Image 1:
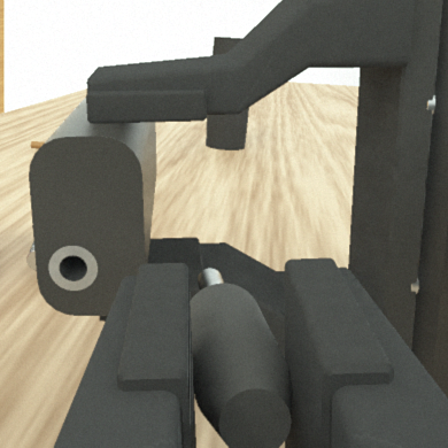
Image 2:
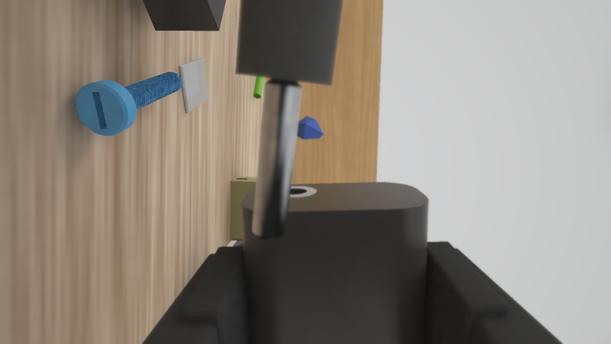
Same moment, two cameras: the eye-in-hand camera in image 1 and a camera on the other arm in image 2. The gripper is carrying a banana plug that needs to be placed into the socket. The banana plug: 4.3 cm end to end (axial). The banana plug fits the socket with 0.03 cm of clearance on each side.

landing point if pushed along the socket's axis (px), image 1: (209, 278)
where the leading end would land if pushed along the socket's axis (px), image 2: (268, 238)
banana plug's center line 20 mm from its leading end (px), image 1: (224, 326)
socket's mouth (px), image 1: (73, 268)
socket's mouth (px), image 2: (294, 191)
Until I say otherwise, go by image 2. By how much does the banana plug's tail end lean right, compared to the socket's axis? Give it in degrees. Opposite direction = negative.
8
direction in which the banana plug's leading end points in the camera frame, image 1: [-0.05, -0.11, 0.99]
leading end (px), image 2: (268, 235)
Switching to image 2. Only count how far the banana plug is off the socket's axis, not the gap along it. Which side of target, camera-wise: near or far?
Near.
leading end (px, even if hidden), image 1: (209, 279)
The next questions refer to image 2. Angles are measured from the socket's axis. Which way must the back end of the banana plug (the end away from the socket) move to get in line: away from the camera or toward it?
Away from the camera
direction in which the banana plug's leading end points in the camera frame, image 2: [-0.12, 0.96, 0.24]
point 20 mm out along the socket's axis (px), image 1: (48, 334)
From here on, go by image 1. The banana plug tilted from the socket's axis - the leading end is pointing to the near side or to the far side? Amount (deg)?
9 deg to the far side
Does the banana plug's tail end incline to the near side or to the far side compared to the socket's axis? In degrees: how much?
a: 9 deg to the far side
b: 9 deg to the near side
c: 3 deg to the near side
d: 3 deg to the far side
b
